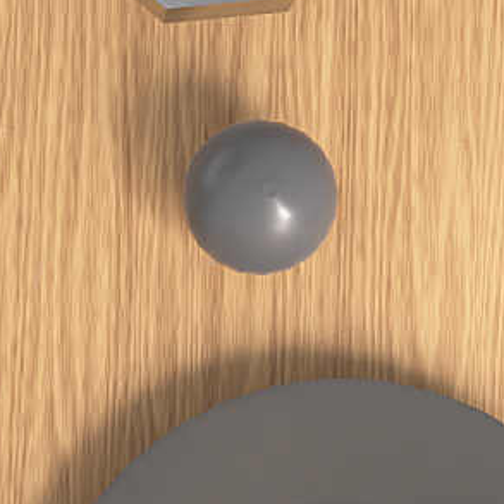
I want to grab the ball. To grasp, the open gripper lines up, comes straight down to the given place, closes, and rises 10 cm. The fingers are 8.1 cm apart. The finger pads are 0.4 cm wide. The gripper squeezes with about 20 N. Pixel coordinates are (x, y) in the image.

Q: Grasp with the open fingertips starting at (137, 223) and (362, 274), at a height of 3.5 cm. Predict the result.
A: It slips out as the fingers close.
